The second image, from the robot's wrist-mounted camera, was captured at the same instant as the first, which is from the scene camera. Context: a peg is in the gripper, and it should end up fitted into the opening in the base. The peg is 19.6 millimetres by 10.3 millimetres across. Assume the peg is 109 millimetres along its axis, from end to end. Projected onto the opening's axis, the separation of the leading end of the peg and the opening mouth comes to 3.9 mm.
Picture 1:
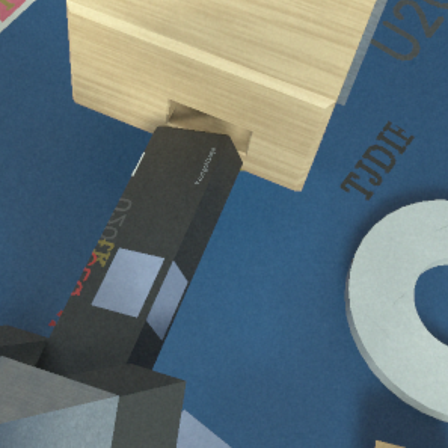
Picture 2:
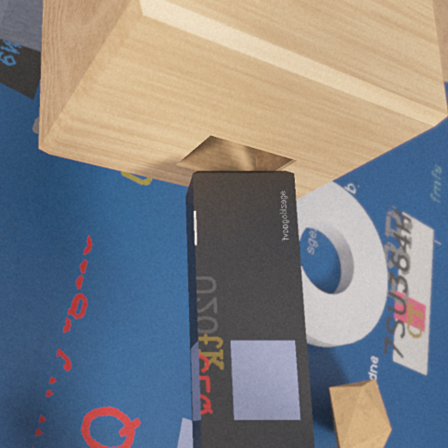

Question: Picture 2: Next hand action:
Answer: Turn the peg 25.3 degrees clockwise, as seen from its back end. Then guide it straight in.

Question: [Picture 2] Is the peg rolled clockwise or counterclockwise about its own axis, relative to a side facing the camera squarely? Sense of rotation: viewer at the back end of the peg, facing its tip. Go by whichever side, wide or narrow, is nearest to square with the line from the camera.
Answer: clockwise

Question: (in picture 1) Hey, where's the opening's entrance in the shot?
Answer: (207, 127)

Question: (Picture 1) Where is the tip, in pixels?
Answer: (201, 140)

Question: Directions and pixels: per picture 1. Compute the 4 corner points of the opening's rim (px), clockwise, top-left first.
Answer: (169, 99), (250, 131), (244, 154), (167, 123)

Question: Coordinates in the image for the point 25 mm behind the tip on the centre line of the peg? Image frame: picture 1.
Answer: (159, 229)

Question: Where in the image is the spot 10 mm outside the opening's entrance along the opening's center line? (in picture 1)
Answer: (191, 161)

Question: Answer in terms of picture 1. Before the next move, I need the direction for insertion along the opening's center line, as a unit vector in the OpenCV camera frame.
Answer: [0.42, -0.76, 0.49]

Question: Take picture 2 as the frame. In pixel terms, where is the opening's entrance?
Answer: (236, 162)

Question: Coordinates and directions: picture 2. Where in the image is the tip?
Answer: (237, 180)

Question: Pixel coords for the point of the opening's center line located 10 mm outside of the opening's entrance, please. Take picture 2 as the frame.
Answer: (238, 208)

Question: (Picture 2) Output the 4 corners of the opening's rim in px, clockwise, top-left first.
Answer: (178, 164), (211, 137), (294, 161), (256, 184)

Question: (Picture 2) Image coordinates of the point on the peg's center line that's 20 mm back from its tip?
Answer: (241, 274)

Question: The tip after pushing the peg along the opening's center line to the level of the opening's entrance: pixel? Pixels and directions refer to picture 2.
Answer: (236, 162)

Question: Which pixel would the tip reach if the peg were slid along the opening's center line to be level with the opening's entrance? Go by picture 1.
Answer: (207, 127)
